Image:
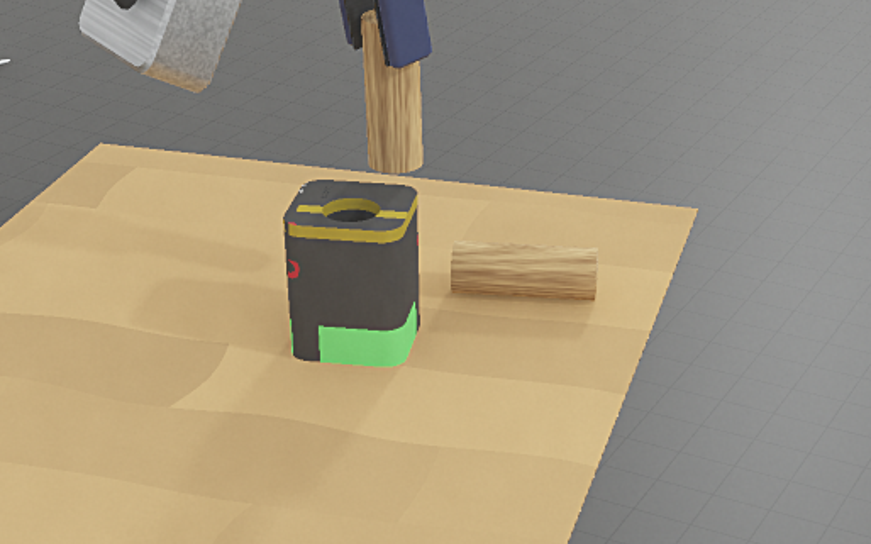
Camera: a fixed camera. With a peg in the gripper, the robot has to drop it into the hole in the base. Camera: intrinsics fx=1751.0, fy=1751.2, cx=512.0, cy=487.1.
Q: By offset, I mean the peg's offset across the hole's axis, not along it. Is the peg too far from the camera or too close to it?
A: Too far from the camera, by 38.7 mm.
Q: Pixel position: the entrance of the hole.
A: (351, 209)
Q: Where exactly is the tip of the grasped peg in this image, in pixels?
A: (395, 163)
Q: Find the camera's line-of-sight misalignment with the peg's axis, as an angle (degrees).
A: 68
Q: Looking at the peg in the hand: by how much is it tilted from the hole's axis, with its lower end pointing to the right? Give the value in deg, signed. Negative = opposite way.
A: 1
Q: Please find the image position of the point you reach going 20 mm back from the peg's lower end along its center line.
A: (393, 108)
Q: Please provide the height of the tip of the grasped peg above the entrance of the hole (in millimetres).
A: 0.3
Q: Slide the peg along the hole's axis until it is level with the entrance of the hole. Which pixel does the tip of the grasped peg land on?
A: (395, 163)
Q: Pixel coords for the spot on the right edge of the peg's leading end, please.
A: (422, 162)
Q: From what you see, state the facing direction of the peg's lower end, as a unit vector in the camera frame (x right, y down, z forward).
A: [0.00, 0.84, 0.54]
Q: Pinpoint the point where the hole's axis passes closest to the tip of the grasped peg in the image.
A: (351, 209)
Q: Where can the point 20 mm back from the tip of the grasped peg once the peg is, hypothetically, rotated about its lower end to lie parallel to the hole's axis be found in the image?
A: (394, 108)
